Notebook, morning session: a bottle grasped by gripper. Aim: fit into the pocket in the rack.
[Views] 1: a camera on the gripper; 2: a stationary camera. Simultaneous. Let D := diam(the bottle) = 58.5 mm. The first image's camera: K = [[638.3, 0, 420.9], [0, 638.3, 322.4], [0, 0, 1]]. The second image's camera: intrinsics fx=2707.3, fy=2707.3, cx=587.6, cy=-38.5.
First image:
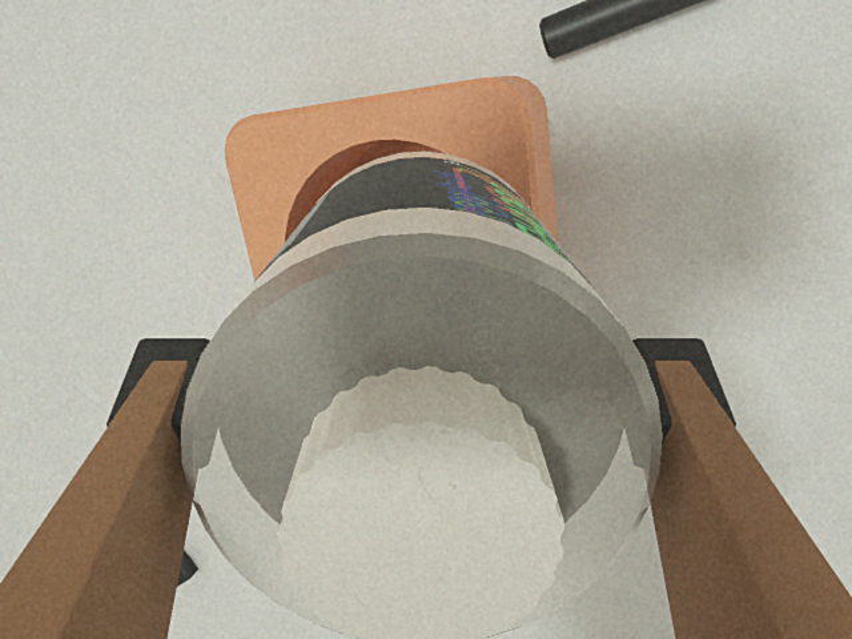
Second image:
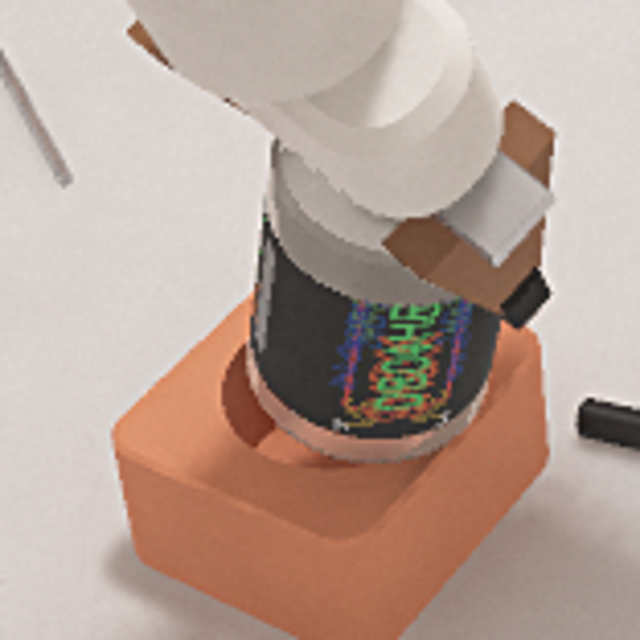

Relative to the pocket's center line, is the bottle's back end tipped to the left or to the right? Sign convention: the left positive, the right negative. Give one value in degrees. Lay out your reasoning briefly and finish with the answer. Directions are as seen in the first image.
Leading end at [421, 280]
50 mm back along its center line: [421, 376]
If it were straight, that would be at [337, 372]
The difference has a component of 80.5 px to the right
At about 5.95 px/mm, that's 80.5 / 5.95 = 13.5 mm
Its back end leans asin(13.5 / 50) = 16° that way, so its leading end points to the left
=> -16
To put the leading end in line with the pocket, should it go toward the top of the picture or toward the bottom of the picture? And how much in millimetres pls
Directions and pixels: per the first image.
0.0 mm
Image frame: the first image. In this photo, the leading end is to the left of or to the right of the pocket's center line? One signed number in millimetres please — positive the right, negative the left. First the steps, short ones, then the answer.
Leading end at [421, 280], pocket at [394, 264]
Gap along the axis ≈ 10.3 mm
Pushed straight in, it lands at [432, 267]
Its miss has a component of 37.8 px to the right
Scale that way ≈ 3.88 px/mm
Offset = 37.8 / 3.88 = 9.7 mm
=> 9.7
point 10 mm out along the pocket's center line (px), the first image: [381, 276]
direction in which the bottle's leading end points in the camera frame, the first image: [0.00, -0.37, 0.93]
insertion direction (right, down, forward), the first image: [0.27, -0.36, 0.89]
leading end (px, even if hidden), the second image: [367, 366]
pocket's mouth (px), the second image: [343, 380]
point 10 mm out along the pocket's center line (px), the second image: [339, 350]
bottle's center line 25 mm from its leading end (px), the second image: [378, 303]
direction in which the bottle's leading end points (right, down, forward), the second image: [-0.16, 0.70, 0.69]
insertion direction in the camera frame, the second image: [0.05, 0.82, 0.56]
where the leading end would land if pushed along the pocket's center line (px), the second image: [371, 397]
